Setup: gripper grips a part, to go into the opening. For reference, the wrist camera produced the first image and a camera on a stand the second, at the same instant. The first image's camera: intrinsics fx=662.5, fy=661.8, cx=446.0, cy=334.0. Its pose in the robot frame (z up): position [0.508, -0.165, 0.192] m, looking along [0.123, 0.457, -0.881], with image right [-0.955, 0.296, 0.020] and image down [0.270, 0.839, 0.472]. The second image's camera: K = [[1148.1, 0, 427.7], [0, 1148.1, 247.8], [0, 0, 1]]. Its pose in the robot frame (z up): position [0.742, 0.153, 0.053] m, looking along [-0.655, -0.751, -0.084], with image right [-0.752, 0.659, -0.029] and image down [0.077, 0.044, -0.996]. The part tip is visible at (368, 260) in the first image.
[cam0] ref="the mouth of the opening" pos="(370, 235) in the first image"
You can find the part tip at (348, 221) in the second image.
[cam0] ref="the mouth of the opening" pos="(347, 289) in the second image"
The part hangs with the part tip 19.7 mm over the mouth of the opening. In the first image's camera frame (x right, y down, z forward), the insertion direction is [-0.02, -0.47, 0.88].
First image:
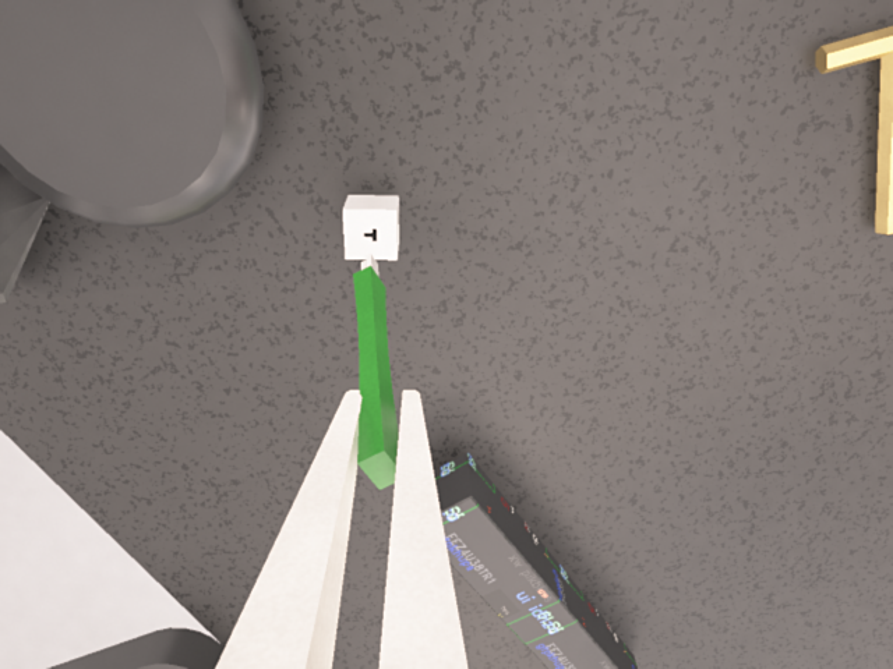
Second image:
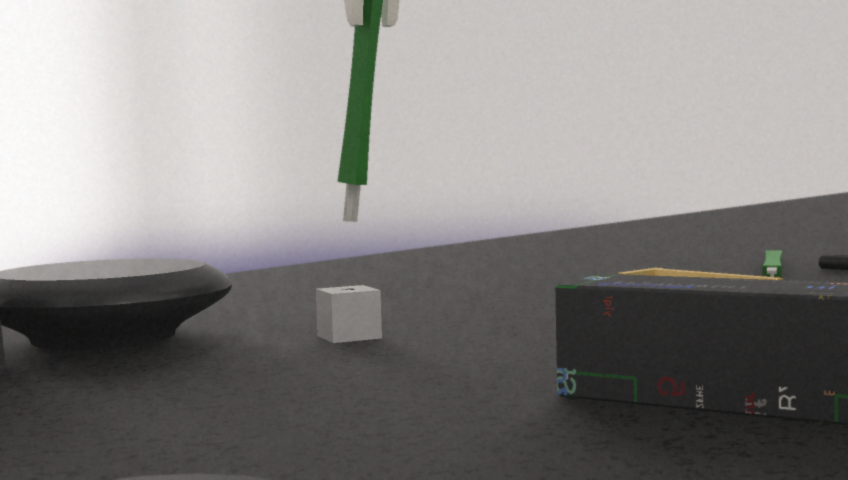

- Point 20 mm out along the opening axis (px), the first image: (364, 261)
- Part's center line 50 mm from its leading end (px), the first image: (375, 377)
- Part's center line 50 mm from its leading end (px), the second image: (365, 45)
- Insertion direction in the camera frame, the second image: [0.03, 1.00, 0.08]
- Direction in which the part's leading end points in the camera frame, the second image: [-0.10, 0.99, 0.12]
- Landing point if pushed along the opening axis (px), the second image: (350, 289)
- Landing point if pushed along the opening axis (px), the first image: (374, 234)
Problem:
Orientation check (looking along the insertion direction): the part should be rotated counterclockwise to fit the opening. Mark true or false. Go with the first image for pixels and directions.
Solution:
False
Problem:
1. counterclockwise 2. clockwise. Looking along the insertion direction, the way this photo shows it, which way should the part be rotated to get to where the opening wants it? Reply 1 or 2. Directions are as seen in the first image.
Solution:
2
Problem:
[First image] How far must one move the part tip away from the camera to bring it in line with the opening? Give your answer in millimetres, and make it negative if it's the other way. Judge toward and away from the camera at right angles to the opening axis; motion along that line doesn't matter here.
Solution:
+0.3
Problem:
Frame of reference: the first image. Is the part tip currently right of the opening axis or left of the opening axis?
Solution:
Right
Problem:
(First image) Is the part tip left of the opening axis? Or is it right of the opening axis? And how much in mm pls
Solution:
Right, 1.0 mm
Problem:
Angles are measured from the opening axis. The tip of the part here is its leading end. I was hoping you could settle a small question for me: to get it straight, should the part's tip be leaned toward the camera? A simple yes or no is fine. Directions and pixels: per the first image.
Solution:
No
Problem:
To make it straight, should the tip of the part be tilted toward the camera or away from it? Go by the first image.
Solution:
The tip should be tilted 3° away from the camera.
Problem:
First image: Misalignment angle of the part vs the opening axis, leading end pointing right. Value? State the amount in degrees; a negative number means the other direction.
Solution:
-7
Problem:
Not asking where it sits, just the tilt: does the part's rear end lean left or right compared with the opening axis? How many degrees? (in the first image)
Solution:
Right, 7°
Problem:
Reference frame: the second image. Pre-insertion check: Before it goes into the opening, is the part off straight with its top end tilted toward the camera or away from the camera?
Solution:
Its top end is tilted 2° toward the camera.
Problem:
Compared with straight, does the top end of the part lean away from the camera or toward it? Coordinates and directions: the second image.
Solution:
toward
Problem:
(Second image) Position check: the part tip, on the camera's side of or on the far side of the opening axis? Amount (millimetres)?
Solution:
Far side, 0.4 mm
